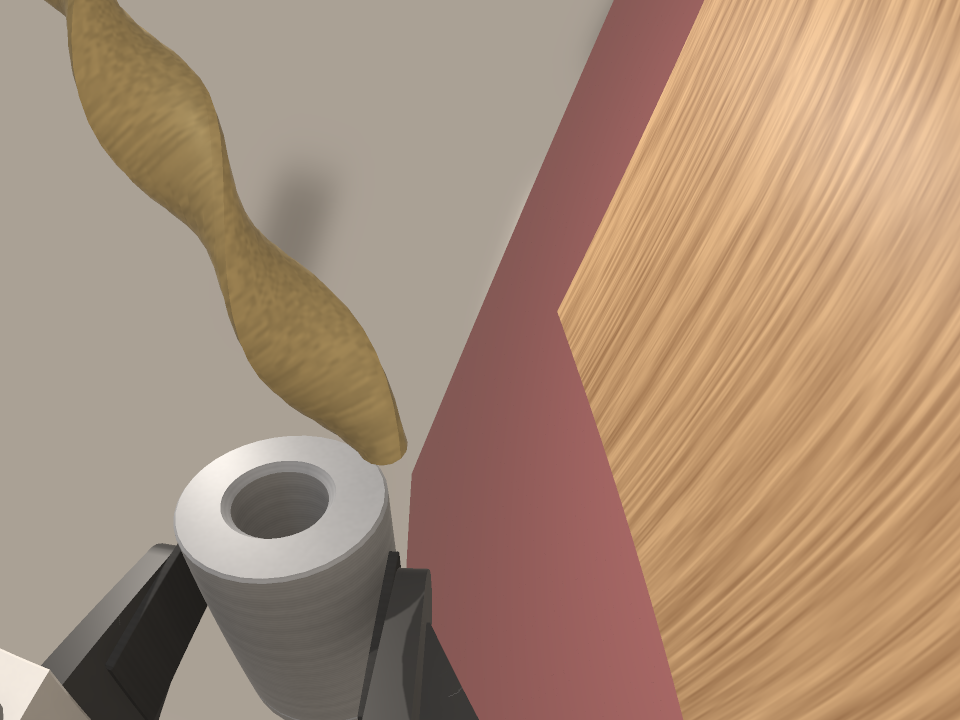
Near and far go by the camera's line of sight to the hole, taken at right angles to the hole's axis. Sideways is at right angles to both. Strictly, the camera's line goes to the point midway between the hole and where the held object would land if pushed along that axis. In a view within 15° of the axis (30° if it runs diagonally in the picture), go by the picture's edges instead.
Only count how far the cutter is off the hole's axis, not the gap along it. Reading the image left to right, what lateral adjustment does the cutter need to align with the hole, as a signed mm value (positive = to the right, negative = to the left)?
-13.6 mm
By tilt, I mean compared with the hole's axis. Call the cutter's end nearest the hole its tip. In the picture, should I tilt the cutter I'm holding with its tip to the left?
Yes
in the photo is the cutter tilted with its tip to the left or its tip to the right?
right
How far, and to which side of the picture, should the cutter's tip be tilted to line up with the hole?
27.8° to the left
